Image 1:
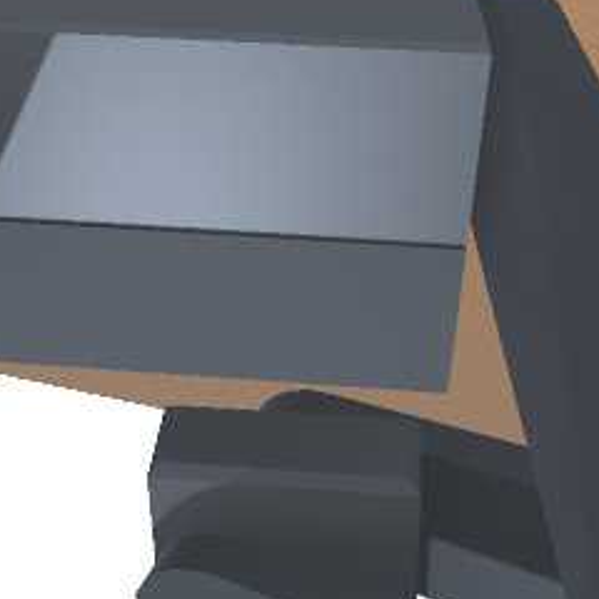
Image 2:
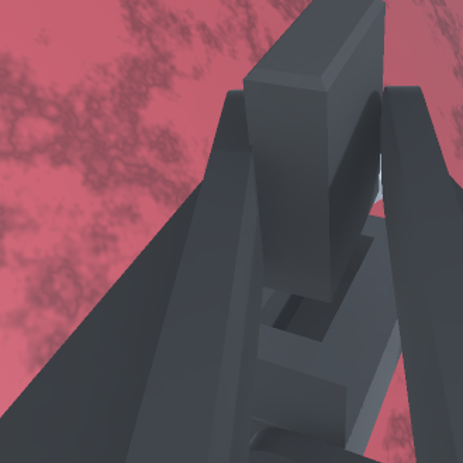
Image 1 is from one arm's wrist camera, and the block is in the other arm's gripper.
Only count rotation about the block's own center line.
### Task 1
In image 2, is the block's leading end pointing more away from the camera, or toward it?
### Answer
Away
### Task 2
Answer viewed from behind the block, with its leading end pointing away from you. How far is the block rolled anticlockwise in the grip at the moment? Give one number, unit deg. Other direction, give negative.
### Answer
-19
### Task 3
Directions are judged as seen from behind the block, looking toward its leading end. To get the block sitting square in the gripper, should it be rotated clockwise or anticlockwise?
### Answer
Anticlockwise
